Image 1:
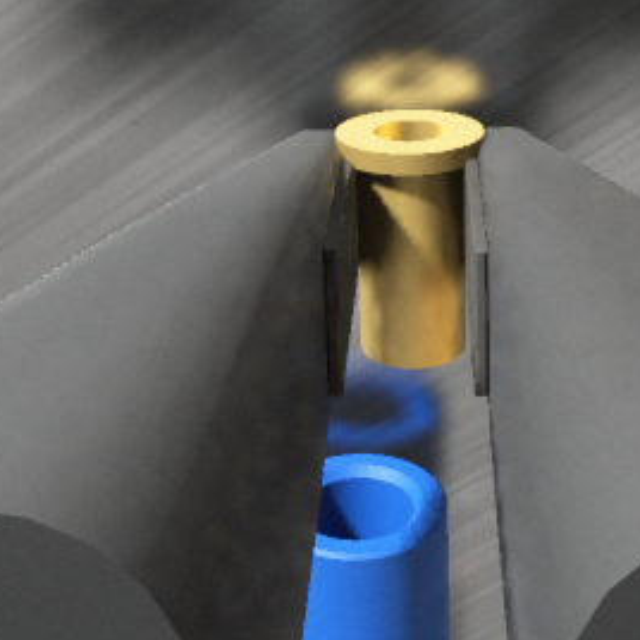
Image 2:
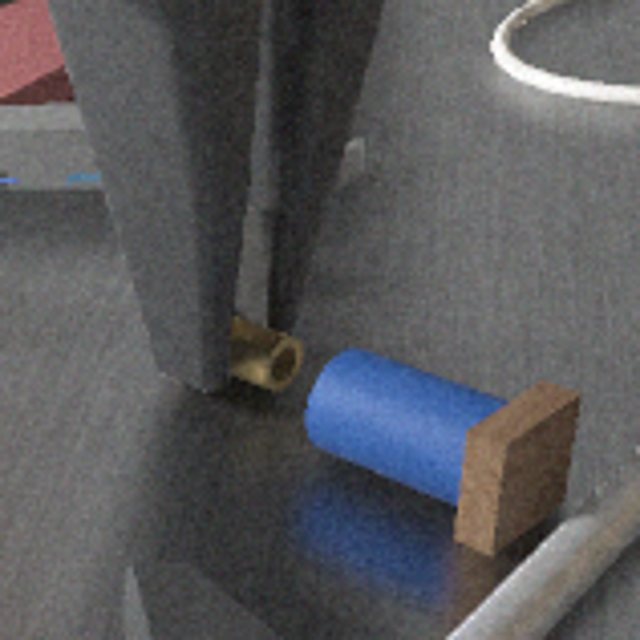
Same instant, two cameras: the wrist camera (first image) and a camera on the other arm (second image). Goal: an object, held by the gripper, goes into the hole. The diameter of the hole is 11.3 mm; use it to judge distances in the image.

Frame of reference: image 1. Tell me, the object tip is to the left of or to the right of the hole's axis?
right
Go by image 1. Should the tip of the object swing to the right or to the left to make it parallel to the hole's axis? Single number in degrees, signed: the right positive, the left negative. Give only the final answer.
0
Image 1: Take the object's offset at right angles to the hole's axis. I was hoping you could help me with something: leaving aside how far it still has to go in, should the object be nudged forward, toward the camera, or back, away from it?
forward
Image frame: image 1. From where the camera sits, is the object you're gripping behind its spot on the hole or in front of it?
Behind
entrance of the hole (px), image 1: (358, 500)
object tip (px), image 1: (413, 343)
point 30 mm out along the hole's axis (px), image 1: (348, 224)
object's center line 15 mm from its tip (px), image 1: (410, 201)
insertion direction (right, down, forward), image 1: [0.03, 0.96, 0.28]
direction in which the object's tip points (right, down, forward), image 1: [0.03, 0.96, 0.28]
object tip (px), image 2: (284, 364)
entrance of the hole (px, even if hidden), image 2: (339, 397)
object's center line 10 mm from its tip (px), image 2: (241, 348)
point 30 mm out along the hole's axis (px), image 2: (206, 345)
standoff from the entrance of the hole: 16.6 mm
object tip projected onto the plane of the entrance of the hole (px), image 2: (360, 393)
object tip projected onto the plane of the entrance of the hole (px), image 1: (416, 490)
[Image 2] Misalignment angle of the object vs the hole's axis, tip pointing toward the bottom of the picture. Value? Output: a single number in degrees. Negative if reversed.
0
